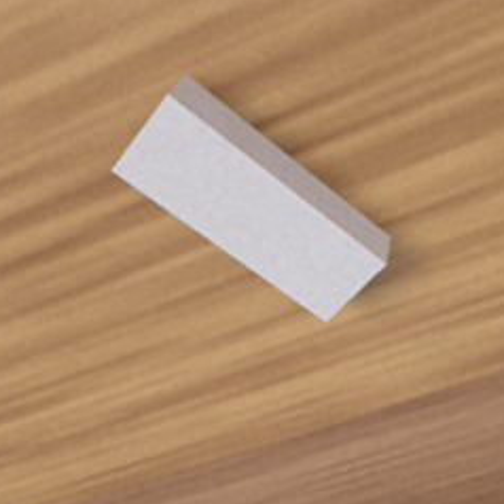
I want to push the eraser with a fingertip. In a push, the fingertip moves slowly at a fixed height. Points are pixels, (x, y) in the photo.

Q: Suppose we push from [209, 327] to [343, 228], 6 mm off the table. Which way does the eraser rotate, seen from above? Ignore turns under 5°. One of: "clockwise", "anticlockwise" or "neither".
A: anticlockwise
